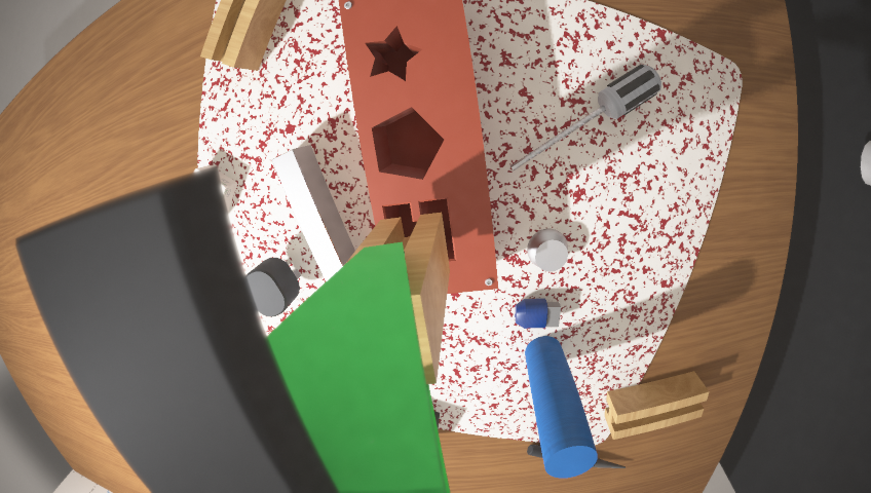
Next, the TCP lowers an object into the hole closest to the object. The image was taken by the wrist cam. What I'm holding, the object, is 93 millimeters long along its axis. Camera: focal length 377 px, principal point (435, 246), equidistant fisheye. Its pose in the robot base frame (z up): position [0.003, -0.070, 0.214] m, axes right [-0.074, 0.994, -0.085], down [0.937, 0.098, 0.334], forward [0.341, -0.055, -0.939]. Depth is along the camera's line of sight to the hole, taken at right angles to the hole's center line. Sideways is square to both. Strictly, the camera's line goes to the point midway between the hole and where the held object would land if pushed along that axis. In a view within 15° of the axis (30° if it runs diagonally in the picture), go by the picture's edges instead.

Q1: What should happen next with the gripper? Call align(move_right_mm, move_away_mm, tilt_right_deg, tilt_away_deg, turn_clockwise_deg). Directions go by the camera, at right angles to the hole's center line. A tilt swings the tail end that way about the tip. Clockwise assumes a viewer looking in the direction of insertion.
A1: align(-0.4, 0.3, 0, 0, 0)
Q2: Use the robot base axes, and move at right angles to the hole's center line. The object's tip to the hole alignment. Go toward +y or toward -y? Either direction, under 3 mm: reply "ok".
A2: ok
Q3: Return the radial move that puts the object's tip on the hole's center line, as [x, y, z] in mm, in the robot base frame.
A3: [0.2, -0.5, 0.0]
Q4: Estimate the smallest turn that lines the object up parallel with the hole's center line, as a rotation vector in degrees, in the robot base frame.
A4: [0, 0, 0]
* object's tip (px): (415, 245)
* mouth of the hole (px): (419, 233)
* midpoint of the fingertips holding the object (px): (394, 295)
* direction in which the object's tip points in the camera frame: [0.08, -0.33, 0.94]
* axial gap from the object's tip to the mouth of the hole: 21.5 mm
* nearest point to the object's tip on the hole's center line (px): (414, 245)
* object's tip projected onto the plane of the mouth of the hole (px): (420, 233)
